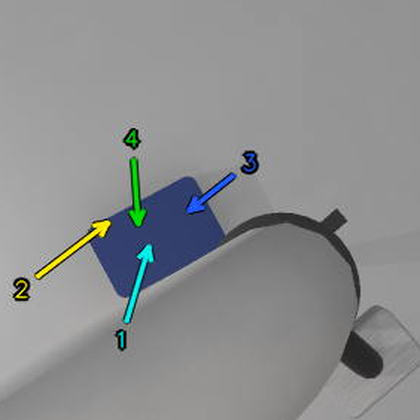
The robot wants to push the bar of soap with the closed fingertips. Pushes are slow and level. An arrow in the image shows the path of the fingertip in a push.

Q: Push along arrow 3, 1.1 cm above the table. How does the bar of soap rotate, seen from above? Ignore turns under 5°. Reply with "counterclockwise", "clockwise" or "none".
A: none
